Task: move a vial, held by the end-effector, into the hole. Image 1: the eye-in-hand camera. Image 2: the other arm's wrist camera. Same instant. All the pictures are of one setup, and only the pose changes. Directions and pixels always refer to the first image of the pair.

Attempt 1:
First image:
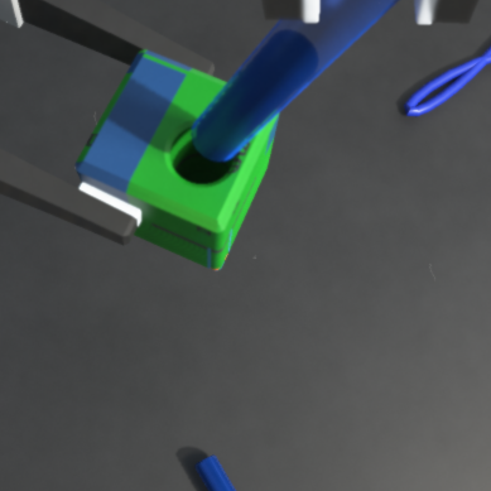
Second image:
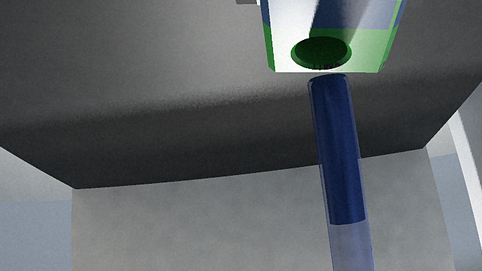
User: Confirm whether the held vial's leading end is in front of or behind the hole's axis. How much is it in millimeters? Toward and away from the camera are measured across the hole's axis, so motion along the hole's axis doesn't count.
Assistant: 0.7 mm behind
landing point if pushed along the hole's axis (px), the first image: (214, 149)
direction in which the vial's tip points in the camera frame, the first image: [-0.44, 0.31, 0.84]

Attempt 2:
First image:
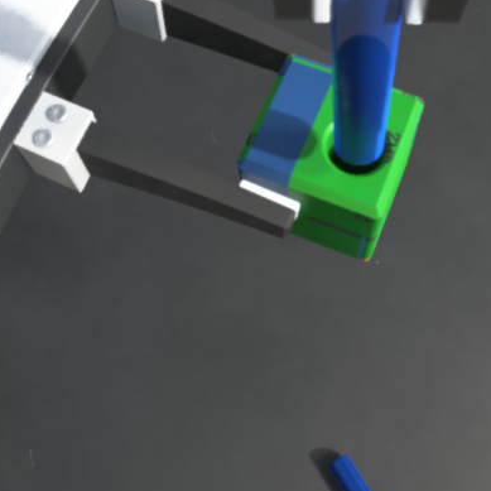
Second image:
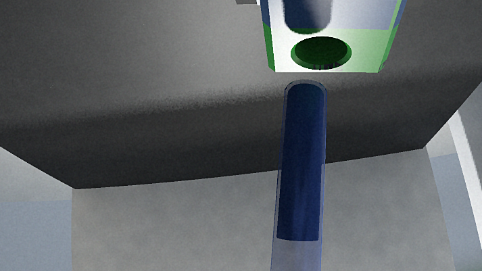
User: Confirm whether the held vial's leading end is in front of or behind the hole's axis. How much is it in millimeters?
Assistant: 4.7 mm in front
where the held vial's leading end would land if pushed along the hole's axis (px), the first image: (356, 161)
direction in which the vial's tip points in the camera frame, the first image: [0.06, 0.32, 0.95]

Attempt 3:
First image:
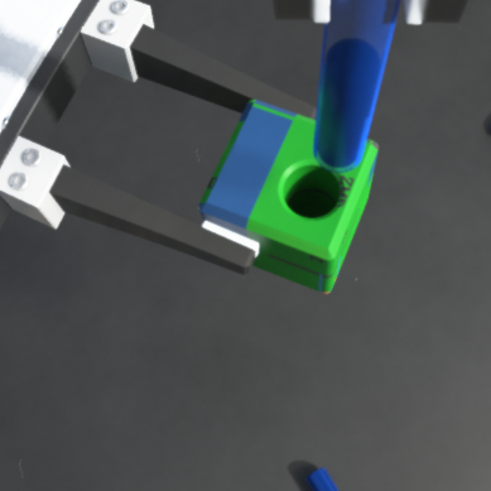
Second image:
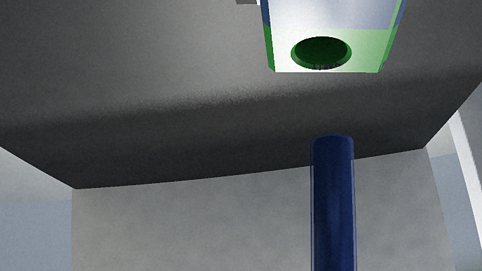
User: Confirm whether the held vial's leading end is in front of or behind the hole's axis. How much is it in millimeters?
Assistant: 0.7 mm behind
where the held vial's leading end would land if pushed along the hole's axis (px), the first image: (334, 188)
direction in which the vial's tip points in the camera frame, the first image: [-0.01, 0.35, 0.94]

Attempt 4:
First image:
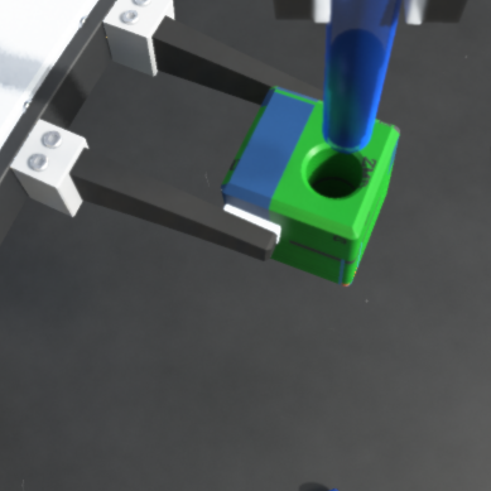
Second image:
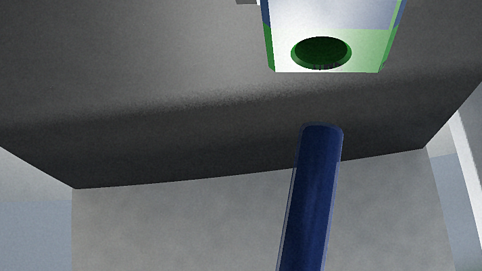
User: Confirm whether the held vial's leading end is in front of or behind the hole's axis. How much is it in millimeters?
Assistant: 0.8 mm in front
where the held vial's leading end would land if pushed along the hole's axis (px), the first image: (342, 173)
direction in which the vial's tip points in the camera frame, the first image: [0.02, 0.27, 0.96]
